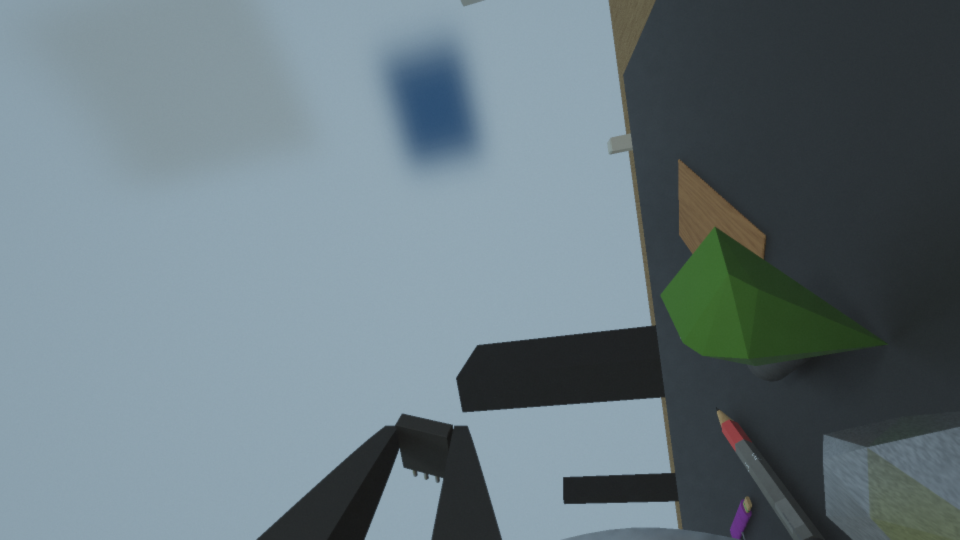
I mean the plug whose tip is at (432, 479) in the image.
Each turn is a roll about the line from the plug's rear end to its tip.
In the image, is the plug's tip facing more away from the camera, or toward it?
away
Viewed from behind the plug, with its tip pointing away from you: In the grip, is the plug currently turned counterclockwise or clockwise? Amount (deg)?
clockwise, 17 degrees
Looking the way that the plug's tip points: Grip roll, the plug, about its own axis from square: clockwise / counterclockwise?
clockwise
